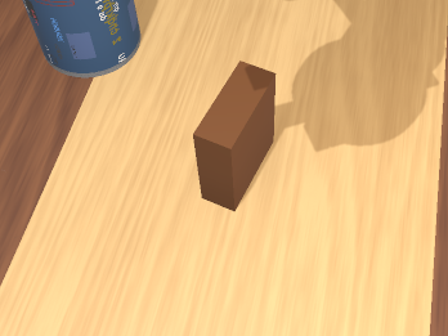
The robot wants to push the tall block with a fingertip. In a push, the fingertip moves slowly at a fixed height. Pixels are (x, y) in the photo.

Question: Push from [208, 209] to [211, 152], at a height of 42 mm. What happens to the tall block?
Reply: It slides, and turns clockwise by about 20° (seen from above).
